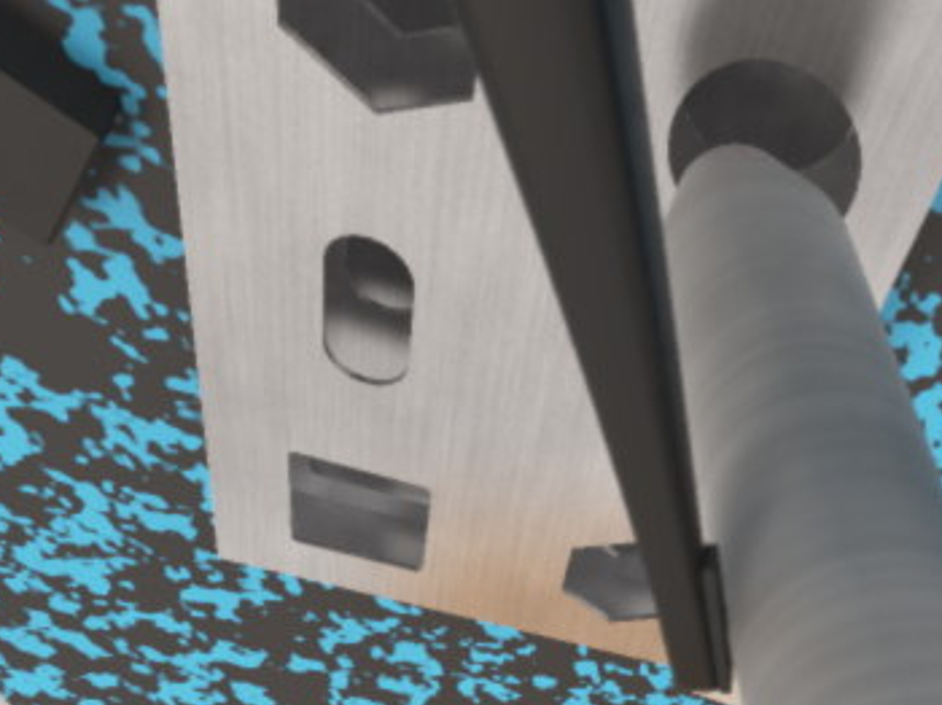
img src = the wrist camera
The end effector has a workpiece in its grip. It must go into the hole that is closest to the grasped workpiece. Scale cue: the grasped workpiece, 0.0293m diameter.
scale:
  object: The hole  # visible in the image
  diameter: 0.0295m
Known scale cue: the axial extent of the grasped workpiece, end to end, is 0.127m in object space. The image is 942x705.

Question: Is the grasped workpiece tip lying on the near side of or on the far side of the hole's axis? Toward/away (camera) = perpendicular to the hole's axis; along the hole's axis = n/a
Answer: Far side

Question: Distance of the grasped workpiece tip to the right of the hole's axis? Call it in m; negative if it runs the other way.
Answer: -0.004

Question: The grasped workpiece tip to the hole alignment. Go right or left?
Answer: Right

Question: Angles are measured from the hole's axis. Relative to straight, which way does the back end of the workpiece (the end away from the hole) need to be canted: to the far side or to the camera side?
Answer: Far side

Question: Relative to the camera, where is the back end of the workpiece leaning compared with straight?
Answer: Toward the camera

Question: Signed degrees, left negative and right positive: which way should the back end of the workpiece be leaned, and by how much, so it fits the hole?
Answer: -11.6°

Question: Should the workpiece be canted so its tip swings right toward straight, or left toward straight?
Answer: Right

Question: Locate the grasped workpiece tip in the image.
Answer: (734,207)

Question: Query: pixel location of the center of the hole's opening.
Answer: (765,163)

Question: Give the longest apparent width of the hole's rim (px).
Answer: 201

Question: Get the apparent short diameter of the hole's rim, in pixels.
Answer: 186

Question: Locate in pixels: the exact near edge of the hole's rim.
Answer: (773,60)

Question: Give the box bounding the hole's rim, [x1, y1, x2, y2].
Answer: [668, 59, 862, 253]

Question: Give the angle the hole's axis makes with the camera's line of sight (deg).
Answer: 31.7

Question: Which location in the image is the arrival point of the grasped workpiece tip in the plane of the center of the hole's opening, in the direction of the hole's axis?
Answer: (736,179)

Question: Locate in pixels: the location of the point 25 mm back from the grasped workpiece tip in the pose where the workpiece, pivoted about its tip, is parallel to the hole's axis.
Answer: (725,318)
